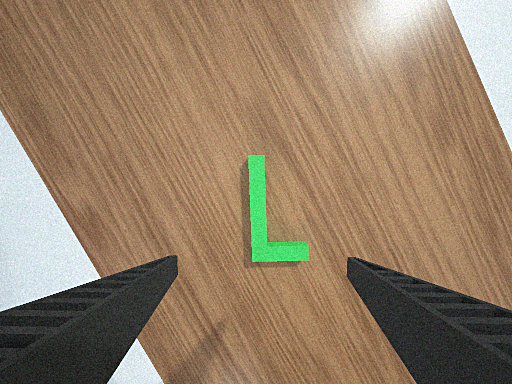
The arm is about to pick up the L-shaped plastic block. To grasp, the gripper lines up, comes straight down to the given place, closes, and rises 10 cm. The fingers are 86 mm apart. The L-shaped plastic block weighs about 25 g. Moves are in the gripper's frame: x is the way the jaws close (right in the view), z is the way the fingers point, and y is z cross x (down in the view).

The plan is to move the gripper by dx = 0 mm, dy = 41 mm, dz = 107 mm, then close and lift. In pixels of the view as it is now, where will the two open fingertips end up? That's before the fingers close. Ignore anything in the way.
[219, 258] and [302, 259]

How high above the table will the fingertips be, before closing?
5 mm

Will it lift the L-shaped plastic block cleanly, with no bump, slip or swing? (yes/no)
no
